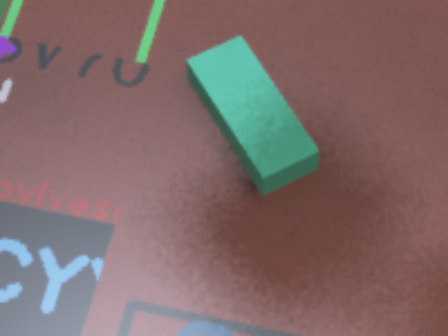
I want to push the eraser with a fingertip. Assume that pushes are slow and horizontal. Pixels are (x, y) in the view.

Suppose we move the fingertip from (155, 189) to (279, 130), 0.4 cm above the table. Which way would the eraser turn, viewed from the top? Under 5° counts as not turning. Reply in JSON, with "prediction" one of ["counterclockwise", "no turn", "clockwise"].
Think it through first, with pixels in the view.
In the view, it goes mostly right.
The center of mass is at (251, 114).
The push's line passes below the center of mass.
Pushing right, below the center of mass, turns it counterclockwise.
Answer: {"prediction": "counterclockwise"}
